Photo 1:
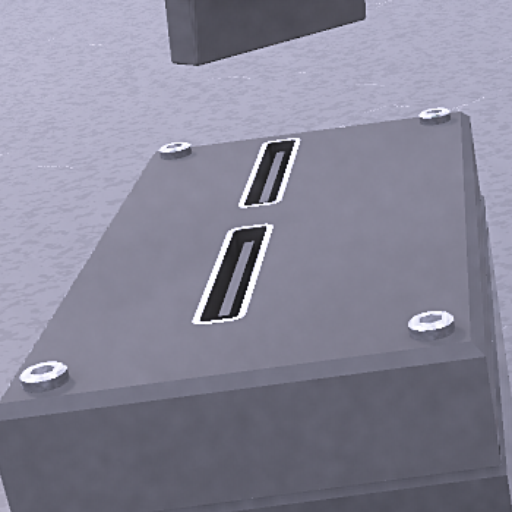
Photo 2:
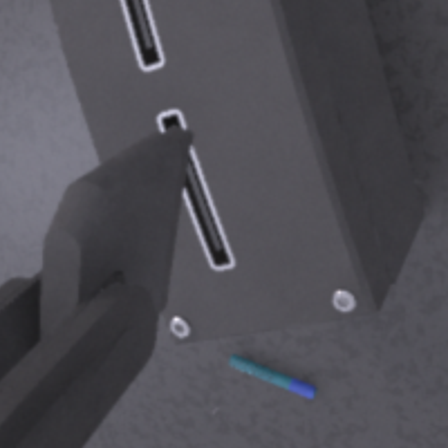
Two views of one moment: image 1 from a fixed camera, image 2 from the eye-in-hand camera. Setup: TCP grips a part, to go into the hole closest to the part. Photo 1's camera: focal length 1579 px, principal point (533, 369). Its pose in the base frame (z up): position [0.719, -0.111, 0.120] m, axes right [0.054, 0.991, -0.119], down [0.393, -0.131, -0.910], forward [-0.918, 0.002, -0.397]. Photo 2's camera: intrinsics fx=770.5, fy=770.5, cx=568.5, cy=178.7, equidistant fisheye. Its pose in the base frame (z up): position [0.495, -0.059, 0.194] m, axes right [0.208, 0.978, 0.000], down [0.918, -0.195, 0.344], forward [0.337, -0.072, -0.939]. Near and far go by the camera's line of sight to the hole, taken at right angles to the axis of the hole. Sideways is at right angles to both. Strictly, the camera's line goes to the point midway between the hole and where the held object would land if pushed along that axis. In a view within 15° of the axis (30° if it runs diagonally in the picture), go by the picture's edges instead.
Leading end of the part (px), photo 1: (275, 40)
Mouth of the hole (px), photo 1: (236, 270)
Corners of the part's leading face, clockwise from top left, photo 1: (169, 64), (341, 17), (368, 19), (198, 66)
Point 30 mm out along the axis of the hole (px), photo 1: (186, 31)
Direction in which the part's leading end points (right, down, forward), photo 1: [0.02, 0.93, 0.37]
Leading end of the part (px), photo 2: (168, 219)
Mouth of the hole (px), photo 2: (195, 192)
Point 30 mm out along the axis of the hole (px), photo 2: (125, 254)
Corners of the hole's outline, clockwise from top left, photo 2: (159, 117), (177, 112), (232, 264), (214, 267)
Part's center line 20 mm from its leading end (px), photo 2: (119, 266)
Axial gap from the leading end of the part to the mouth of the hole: 27 mm
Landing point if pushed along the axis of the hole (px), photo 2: (228, 167)
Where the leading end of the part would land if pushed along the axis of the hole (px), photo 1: (314, 251)
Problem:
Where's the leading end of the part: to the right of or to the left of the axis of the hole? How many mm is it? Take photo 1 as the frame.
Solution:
Right, 10 mm
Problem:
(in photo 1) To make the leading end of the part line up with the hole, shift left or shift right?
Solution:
Left
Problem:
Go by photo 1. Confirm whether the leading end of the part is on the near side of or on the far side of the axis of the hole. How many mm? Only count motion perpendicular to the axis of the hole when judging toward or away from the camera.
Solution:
Far side, 2 mm
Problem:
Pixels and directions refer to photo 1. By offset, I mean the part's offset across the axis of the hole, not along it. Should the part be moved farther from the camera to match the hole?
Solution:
No
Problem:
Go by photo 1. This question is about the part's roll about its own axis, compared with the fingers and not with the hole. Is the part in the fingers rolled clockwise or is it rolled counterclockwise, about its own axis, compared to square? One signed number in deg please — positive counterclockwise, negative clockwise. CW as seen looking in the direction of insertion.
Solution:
-19
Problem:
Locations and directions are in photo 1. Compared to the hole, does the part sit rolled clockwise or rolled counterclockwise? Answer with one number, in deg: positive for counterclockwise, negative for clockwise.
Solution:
-31
